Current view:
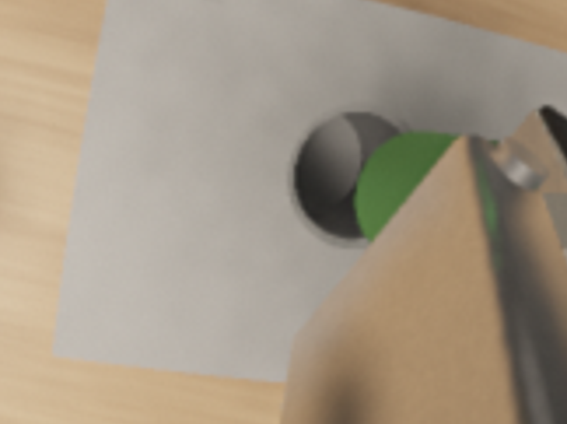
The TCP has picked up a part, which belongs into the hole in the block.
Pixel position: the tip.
[420, 198]

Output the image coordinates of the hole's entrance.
[359, 177]

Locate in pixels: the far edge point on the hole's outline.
[414, 198]

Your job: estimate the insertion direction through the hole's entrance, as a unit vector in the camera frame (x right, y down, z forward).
[-0.24, -0.17, 0.96]

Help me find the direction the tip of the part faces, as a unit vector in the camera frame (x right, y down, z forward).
[-0.21, -0.15, 0.97]

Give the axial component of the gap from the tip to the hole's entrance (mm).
27 mm

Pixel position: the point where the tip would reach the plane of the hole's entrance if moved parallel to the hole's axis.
[376, 181]

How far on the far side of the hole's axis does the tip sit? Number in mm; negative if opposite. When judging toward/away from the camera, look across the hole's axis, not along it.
4

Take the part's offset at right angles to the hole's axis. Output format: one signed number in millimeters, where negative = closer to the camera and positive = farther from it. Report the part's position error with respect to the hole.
4
